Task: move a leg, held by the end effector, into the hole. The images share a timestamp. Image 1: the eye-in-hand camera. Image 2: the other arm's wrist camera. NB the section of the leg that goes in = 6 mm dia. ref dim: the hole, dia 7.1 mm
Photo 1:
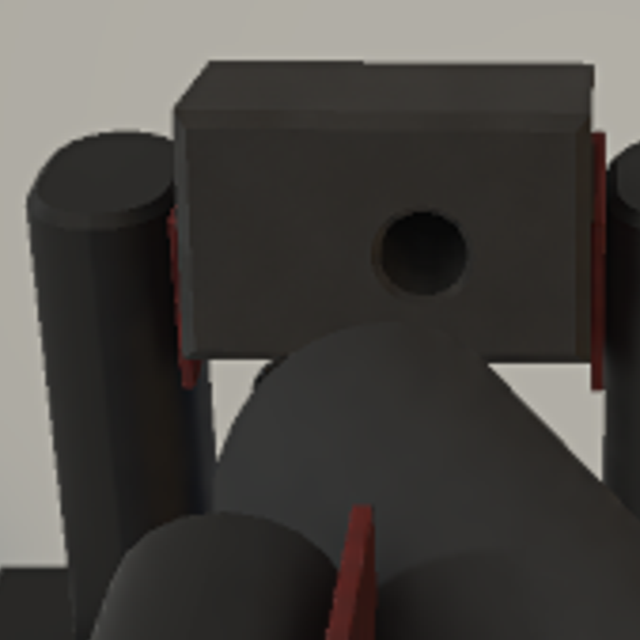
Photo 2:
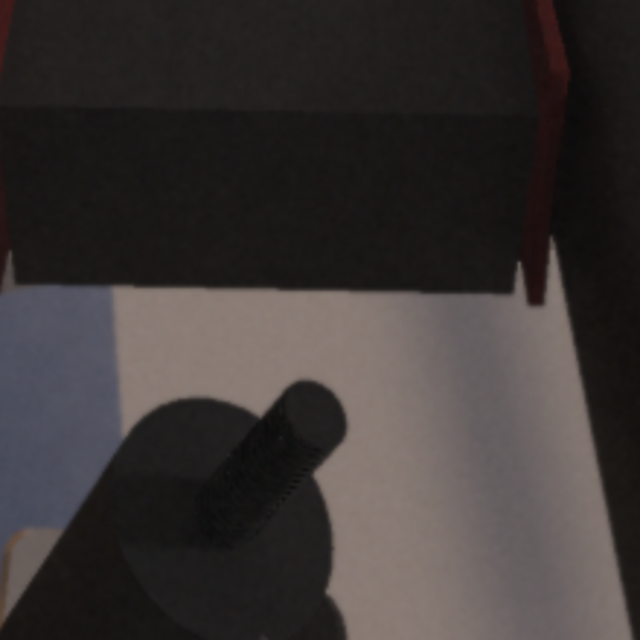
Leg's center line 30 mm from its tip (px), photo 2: (157, 590)
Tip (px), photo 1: (289, 390)
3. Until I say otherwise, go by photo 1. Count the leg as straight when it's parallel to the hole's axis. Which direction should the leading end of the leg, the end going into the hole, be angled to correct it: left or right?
right
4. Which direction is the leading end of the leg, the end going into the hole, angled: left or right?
left
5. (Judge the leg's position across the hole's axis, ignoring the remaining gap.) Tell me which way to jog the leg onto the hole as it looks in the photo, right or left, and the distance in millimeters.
Right, 6.5 millimeters
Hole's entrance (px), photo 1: (422, 256)
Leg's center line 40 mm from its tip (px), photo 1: (517, 631)
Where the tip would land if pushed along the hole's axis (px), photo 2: (325, 213)
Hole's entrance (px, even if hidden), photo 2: (221, 186)
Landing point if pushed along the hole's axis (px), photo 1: (330, 282)
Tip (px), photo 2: (316, 412)
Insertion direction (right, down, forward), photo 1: [0.01, -0.27, 0.96]
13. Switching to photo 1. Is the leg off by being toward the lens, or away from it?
Away from the lens, 4.4 mm.
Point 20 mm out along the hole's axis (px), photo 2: (221, 353)
